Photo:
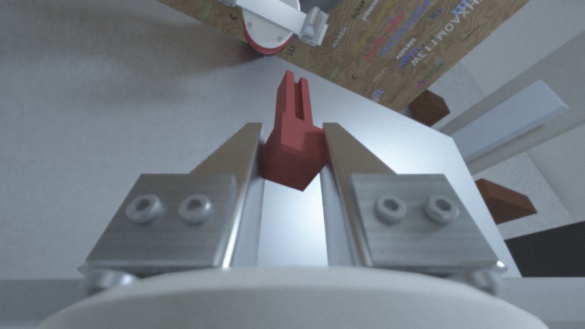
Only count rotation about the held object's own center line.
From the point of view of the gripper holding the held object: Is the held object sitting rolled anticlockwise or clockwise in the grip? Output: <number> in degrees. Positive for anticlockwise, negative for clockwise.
-27
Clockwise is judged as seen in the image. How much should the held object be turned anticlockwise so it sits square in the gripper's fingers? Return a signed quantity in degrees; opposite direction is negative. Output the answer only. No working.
27
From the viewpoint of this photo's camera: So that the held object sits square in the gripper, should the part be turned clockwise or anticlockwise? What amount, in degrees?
27 degrees anticlockwise
